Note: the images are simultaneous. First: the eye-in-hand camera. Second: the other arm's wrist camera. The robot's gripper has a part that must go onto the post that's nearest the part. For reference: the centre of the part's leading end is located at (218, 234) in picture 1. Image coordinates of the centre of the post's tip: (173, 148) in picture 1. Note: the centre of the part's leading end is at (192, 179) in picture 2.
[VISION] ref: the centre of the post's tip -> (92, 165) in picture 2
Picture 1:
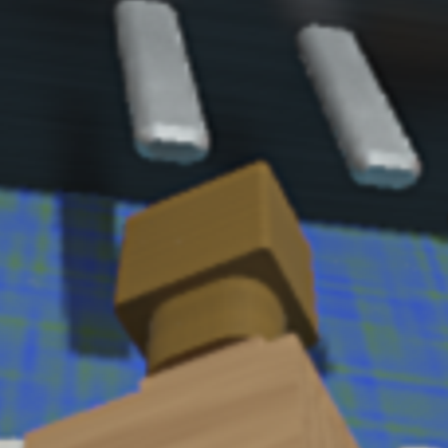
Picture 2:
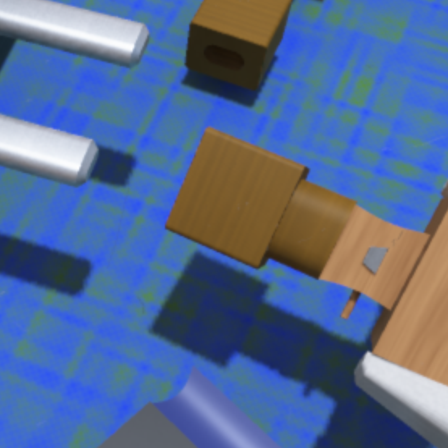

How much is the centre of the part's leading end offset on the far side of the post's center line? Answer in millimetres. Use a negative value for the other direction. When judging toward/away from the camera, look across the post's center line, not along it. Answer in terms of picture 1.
+2.8
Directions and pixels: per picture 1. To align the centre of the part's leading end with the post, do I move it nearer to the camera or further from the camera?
nearer
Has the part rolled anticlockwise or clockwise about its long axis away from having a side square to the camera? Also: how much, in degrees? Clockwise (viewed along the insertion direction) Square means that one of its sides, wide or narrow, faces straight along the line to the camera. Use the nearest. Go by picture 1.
27° anticlockwise
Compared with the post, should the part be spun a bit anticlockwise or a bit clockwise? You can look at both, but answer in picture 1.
clockwise
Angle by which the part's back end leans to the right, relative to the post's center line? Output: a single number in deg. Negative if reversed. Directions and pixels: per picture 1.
-8
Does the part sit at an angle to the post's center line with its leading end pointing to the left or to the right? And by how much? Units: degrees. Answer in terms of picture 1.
8° right
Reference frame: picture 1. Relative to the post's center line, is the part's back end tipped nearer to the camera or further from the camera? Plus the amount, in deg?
4° nearer
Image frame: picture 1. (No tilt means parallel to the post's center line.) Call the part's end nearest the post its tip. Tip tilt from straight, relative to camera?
4° away from the camera.
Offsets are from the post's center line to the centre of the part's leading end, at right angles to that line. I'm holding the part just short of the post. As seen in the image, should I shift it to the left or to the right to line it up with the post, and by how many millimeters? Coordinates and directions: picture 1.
To the left, 4.0 mm
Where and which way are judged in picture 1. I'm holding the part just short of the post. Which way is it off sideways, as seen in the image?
Right.
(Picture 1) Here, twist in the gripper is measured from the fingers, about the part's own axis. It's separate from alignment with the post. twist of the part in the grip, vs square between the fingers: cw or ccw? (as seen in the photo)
ccw
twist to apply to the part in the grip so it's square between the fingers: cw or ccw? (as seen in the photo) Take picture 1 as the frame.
cw
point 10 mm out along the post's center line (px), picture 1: (180, 180)
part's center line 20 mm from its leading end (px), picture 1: (217, 311)
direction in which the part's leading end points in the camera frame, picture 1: [0.02, -0.48, 0.88]
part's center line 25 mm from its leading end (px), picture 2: (290, 221)
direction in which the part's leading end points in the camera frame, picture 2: [-0.87, -0.43, 0.22]
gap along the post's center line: 23.5 mm
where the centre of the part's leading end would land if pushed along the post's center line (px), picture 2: (98, 153)
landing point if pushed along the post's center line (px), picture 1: (199, 156)
